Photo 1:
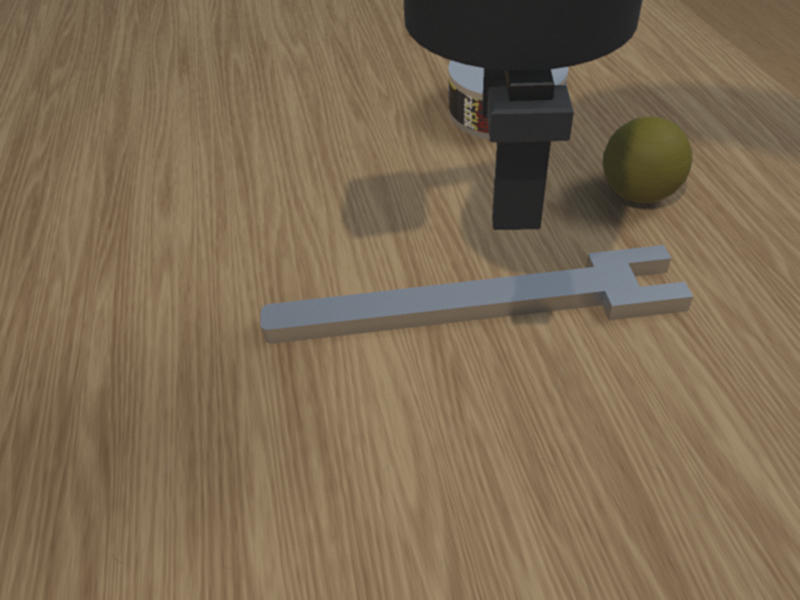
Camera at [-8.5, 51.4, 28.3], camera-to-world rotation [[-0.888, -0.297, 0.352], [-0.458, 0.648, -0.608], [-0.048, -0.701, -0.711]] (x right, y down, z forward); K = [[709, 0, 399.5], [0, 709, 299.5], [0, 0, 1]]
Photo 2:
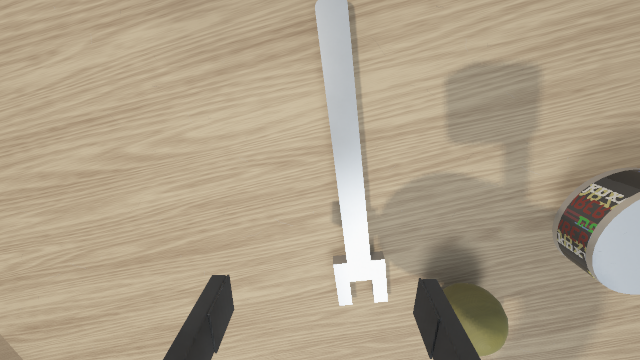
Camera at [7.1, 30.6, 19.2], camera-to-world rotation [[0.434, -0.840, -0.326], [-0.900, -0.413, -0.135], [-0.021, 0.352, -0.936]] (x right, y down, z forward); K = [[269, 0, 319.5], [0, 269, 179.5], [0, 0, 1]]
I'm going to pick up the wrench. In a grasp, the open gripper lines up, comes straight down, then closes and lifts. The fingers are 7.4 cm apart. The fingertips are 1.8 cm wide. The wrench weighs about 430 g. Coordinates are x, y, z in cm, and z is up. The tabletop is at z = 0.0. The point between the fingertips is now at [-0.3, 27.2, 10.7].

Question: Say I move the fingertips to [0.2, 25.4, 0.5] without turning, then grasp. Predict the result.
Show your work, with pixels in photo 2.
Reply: Open fingertips: [299, 196] and [396, 197]
Their height above the table: 0.5 cm
Way in: clear.
The fingers overlap it by 0.7 cm from their tips.
Width at the pads: 2.1 cm
Once gripped, the pads press on it about 5° from head-on.
Weight: about 430 g
Center of mass: [350, 191], 0.5 cm horizontally from the middle of where it's gripped
The pads can hold that.
Answer: It's held firmly, and lifts cleanly.

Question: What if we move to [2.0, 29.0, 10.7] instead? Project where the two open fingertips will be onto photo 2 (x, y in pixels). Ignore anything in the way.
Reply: [205, 231] and [406, 234]

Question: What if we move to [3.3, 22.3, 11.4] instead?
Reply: [384, 285] and [591, 289]

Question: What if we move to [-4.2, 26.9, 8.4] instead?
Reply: [226, 314] and [366, 317]

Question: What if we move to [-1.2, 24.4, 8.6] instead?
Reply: [291, 293] and [439, 296]

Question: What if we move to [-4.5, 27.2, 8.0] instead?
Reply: [223, 309] and [357, 312]

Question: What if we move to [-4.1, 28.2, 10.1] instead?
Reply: [188, 332] and [346, 335]
